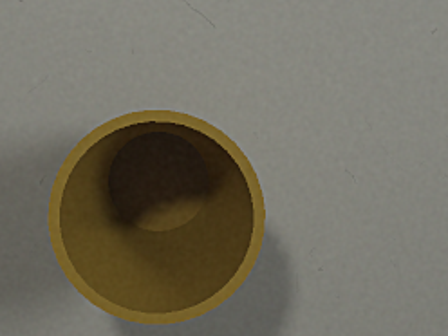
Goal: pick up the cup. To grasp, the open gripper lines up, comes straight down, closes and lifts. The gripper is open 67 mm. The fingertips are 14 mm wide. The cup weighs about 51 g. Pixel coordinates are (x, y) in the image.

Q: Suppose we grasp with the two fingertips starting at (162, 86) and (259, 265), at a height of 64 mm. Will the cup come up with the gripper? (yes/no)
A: yes
